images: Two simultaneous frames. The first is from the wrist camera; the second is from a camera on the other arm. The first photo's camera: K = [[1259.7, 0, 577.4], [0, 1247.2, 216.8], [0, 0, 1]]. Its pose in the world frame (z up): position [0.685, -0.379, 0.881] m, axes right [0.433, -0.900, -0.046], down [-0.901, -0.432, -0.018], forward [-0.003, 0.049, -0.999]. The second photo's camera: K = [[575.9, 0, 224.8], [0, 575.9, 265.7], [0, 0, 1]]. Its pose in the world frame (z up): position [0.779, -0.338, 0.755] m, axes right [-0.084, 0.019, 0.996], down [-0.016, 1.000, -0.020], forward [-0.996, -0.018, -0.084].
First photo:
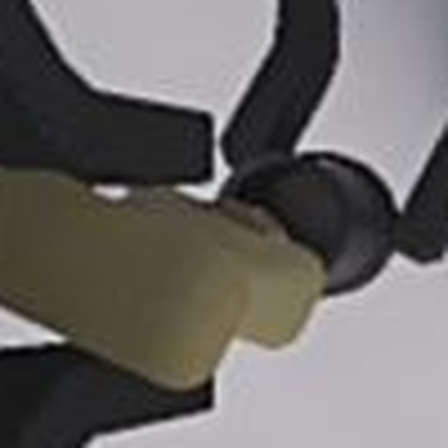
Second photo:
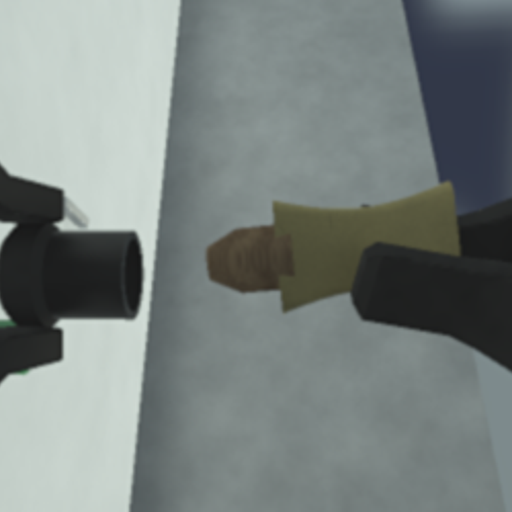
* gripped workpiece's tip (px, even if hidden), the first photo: x=243, y=262
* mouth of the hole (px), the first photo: x=280, y=220
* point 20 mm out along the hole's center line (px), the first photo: x=225, y=215
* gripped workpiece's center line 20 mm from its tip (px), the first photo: x=195, y=265
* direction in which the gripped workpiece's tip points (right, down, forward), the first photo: [-0.03, 0.02, 1.00]
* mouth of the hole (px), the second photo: x=133, y=275
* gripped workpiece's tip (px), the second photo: x=209, y=263
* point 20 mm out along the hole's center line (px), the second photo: x=235, y=275
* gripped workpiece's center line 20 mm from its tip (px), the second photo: x=308, y=254
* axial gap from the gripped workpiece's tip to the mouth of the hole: 14 mm
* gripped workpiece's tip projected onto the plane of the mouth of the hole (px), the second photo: x=139, y=263
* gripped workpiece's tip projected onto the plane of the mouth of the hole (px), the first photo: x=281, y=261
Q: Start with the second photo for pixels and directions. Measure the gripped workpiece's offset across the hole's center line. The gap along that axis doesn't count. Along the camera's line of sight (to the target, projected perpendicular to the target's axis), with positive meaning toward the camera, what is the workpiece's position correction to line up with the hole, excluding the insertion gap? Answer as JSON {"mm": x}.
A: {"mm": 5}
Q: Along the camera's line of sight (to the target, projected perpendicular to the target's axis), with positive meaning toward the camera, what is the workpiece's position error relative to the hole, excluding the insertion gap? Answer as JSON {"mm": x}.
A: {"mm": -5}
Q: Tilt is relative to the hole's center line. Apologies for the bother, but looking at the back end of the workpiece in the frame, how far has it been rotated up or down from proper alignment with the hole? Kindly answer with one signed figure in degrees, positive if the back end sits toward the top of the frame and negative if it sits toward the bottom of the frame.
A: +5.3°
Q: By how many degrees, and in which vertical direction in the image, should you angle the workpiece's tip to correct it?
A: 5.3° up
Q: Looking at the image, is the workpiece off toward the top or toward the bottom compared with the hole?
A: It's off toward the top of the image.
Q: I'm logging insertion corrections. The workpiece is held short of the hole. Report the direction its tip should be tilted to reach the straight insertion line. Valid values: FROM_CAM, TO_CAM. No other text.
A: TO_CAM
